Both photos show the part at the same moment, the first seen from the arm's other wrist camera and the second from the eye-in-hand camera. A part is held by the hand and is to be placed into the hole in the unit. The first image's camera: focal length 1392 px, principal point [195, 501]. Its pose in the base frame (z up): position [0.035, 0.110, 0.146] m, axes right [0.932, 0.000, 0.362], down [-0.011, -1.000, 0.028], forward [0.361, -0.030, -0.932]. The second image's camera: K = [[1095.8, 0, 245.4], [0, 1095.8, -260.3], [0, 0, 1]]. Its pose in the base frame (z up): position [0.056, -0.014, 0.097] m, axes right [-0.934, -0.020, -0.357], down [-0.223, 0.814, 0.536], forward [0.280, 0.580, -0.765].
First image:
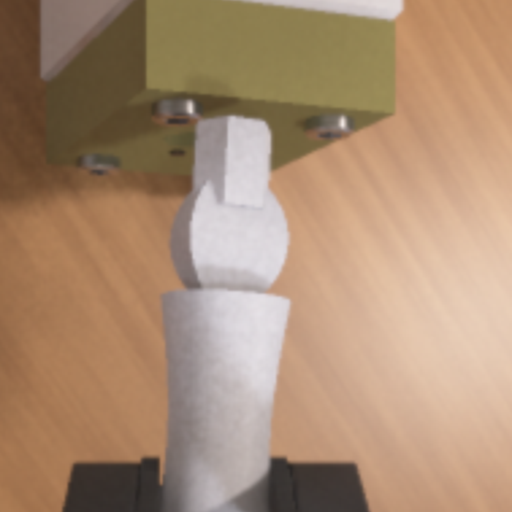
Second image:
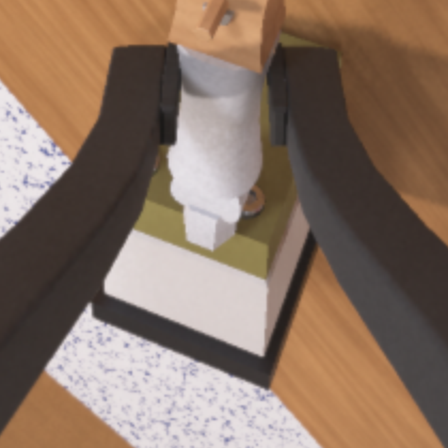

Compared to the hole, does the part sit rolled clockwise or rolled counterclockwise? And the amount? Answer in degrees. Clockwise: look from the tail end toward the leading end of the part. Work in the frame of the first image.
counterclockwise, 1°
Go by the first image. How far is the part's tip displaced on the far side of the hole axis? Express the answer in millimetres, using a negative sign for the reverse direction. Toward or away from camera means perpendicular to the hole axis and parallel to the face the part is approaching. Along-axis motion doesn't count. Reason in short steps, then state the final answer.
The first image: leading end at [234, 126], hole at [196, 140]
The second image: leading end at [208, 225], hole at [234, 114]
Let g be the gap along the axis, d the offset away from the first image's camera, and s the offset to the right in the first image
s ≈ 4.3 mm
In the first image it looks -1.4 mm out along the axis: 0.97 g + 0.22 d = -1.4
In the second image it looks -16.3 mm out along the axis: 0.58 g + 0.81 d - 0.02 s = -16.3
Solving: g = 3.7 mm, d = -22.7 mm
=> -22.7
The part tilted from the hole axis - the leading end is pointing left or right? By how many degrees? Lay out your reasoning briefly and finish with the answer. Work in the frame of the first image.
Leading end at [234, 126]
30 mm back along its center line: [219, 409]
If it were straight, that would be at [234, 410]
The difference has a component of 14.5 px left
At about 9.48 px/mm, that's 14.5 / 9.48 = 1.5 mm
Its tail end leans asin(1.5 / 30) = 3° that way, so its leading end points right
=> right, 3°
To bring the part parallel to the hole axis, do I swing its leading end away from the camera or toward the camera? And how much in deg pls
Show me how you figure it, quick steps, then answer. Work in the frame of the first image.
If it were straight, the part would be seen about 77° from end-on
It's seen about 75° from end-on
Its tail end leans 77 - 75 = 2° toward the camera, so its leading end points away from the camera
=> toward, 2°
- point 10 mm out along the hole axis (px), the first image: [196, 222]
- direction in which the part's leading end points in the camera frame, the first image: [0.05, -1.00, -0.01]
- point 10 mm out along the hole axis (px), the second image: [235, 78]
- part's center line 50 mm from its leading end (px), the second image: [229, 14]
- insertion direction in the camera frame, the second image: [-0.02, 0.81, 0.58]
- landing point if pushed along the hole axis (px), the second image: [208, 238]
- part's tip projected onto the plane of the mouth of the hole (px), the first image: [234, 90]
